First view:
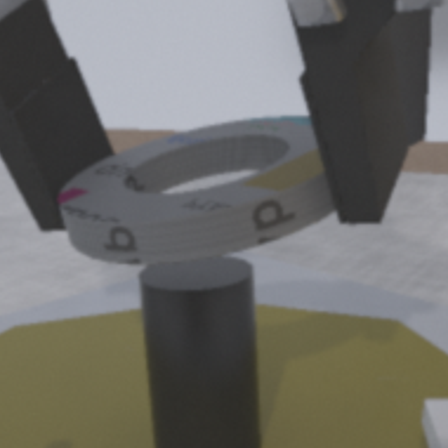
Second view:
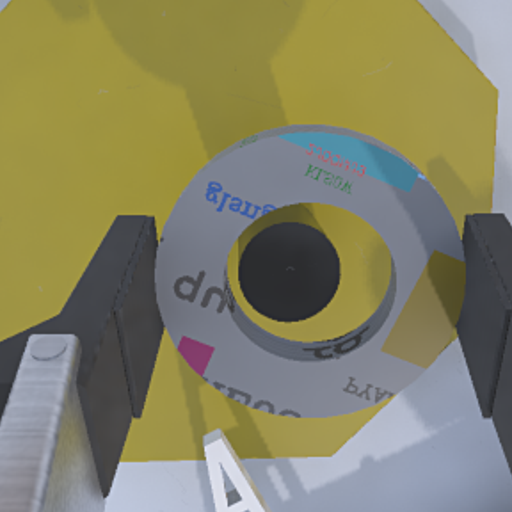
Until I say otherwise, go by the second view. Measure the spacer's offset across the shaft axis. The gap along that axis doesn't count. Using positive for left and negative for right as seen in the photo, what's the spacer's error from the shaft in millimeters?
-3 mm

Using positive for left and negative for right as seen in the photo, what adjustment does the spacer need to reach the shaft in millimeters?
+3 mm

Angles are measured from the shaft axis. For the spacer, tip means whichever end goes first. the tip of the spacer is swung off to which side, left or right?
right

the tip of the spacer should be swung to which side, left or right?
left

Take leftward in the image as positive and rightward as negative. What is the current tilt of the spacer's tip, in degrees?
-5°

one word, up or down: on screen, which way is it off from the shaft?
up

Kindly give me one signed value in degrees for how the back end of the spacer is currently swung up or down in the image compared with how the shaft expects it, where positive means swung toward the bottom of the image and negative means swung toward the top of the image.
+9°

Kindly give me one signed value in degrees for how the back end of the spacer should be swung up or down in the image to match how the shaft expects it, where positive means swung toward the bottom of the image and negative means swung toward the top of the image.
-9°
